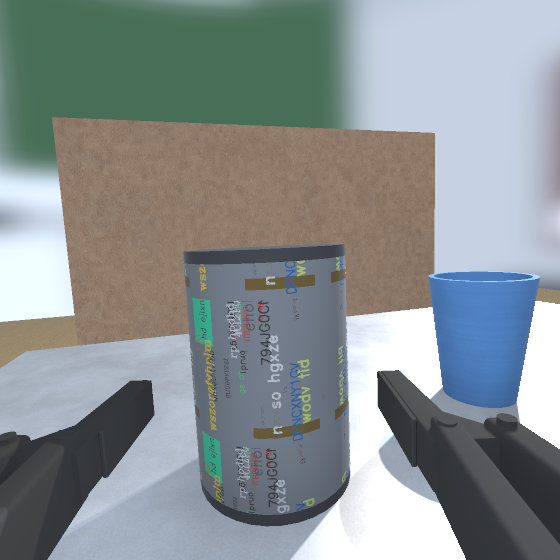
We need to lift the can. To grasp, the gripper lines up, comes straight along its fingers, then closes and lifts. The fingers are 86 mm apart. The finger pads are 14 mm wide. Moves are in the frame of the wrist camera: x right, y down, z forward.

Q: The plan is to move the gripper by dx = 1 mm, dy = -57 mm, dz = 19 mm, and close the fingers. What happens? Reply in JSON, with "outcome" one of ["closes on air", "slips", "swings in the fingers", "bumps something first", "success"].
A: {"outcome": "success"}

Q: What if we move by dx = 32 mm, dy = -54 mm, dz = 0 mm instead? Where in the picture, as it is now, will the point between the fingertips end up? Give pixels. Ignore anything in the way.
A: [347, 253]

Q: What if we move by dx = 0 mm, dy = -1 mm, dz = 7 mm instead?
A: [265, 383]

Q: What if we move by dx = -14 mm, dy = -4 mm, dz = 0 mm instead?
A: [228, 383]

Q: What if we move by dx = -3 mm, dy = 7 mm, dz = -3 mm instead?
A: [255, 414]
